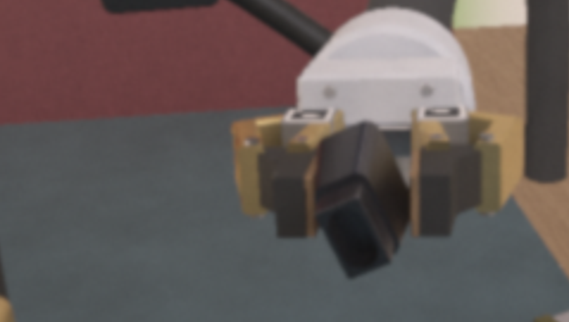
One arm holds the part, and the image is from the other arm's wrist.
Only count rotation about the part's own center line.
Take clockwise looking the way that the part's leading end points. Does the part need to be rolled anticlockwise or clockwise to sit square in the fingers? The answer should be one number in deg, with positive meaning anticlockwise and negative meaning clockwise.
23
